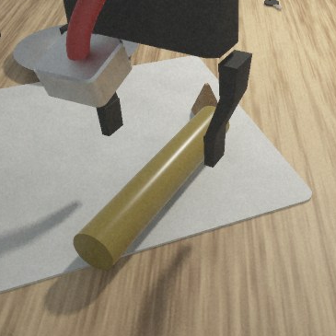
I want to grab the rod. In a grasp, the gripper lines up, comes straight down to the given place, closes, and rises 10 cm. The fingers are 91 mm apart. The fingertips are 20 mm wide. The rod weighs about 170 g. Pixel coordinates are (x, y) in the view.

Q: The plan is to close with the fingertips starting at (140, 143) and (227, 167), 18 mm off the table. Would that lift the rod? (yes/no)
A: yes
